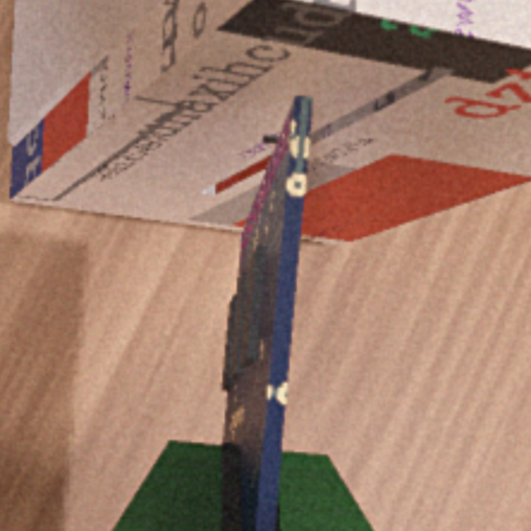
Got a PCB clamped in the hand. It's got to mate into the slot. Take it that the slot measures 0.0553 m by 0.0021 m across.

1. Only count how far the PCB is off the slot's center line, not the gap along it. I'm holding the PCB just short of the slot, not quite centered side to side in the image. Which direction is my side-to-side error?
Leftward.
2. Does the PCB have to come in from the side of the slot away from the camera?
No
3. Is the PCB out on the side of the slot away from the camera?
No
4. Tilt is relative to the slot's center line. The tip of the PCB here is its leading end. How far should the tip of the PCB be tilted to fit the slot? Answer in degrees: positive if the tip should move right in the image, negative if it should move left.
-2°
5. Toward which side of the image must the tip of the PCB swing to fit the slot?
Left
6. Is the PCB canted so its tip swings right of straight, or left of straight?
Right
